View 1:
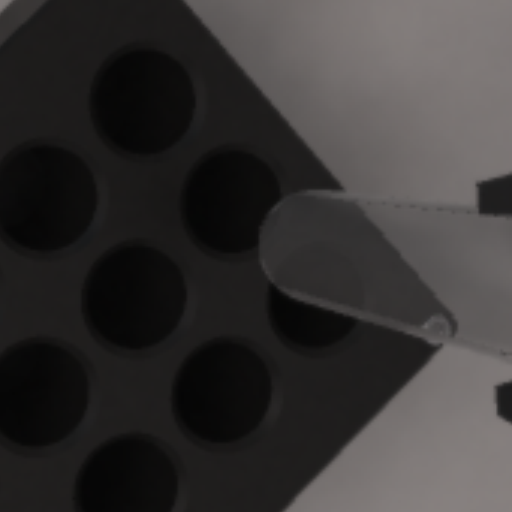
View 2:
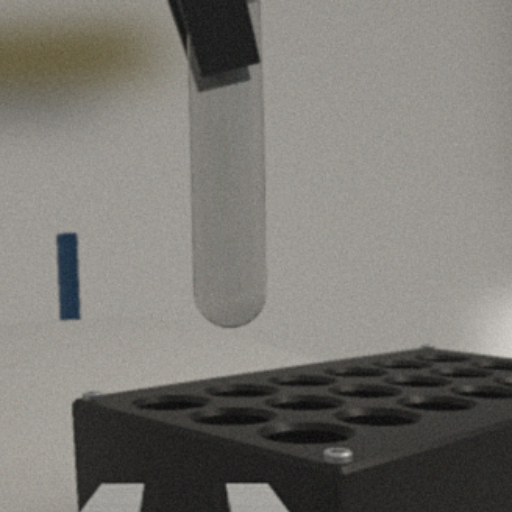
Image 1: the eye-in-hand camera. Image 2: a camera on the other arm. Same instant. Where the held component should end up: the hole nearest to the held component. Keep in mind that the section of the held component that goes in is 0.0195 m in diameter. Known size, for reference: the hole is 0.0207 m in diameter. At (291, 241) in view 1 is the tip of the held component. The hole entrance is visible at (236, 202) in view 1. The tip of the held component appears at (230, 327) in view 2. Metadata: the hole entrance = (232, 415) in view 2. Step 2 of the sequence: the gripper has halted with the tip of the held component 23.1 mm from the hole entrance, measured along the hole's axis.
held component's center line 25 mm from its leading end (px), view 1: (362, 255)
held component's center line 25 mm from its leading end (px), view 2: (229, 233)
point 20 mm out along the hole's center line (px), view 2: (231, 340)
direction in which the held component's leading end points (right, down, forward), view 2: [0.02, 0.97, 0.25]
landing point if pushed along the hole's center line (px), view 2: (232, 412)
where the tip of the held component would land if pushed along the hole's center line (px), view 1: (238, 227)
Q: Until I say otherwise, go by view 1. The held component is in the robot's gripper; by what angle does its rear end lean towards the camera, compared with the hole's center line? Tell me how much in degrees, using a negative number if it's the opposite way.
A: +1
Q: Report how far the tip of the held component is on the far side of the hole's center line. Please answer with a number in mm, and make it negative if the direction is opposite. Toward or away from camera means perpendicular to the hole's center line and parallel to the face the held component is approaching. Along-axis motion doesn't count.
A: +1.5
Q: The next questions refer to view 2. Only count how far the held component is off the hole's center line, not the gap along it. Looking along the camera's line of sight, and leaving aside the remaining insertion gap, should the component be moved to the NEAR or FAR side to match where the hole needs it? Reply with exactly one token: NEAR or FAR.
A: NEAR
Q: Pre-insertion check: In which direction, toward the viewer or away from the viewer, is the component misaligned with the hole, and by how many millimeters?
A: Away from the viewer, 4.9 mm
